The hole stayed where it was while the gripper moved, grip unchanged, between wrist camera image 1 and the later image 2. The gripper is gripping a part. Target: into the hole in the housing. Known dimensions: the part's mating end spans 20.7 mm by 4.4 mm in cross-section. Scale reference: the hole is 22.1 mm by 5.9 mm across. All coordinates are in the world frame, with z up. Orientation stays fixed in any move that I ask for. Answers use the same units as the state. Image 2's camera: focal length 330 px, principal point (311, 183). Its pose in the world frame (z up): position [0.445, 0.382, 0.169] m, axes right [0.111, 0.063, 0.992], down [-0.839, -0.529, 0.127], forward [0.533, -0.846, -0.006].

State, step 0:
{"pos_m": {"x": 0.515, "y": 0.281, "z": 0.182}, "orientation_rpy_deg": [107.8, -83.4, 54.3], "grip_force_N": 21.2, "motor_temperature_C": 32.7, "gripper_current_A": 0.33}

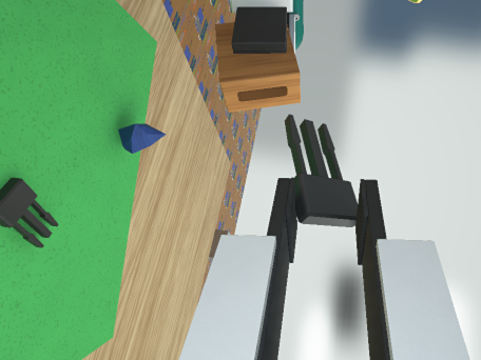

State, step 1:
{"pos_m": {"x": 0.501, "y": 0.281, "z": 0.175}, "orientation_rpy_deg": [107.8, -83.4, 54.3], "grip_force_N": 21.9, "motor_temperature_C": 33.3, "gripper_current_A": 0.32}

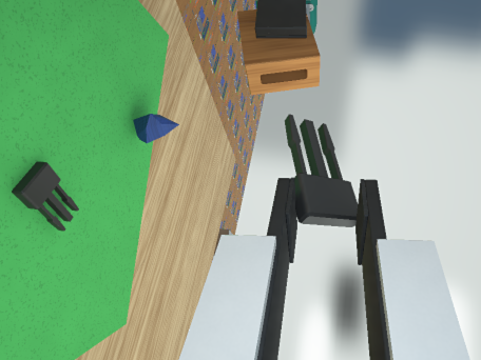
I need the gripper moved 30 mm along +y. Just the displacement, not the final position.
{"x": 0.000, "y": 0.030, "z": 0.000}
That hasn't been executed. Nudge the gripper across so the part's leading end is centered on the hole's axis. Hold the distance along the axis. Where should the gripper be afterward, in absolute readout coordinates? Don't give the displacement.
{"x": 0.500, "y": 0.281, "z": 0.171}
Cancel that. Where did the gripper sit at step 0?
{"x": 0.515, "y": 0.281, "z": 0.182}
